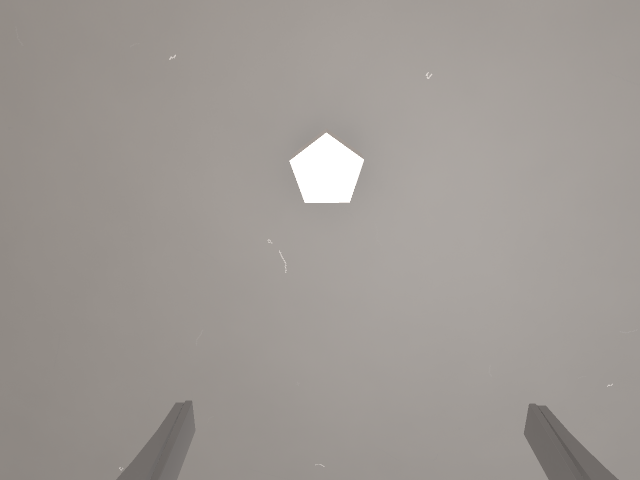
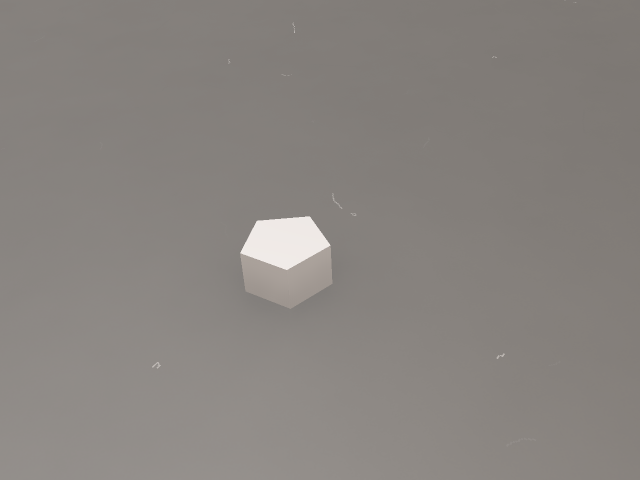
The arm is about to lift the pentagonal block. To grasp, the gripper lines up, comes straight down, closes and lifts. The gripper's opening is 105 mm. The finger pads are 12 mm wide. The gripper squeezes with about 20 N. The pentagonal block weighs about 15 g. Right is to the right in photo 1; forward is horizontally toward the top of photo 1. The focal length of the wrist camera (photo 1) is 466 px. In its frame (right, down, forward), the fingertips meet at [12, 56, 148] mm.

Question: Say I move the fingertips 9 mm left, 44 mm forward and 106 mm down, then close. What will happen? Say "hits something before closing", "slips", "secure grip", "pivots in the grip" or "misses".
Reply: secure grip

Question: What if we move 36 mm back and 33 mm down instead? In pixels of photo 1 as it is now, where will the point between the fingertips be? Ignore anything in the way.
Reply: [351, 433]

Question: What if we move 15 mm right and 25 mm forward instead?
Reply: [411, 348]

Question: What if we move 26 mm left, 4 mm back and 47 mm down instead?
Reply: [288, 345]

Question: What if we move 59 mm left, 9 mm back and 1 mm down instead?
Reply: [179, 433]

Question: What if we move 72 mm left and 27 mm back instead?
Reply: [146, 479]

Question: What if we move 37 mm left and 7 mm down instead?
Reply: [247, 401]

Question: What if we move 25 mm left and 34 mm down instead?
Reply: [288, 354]

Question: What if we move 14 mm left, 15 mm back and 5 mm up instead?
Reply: [315, 465]
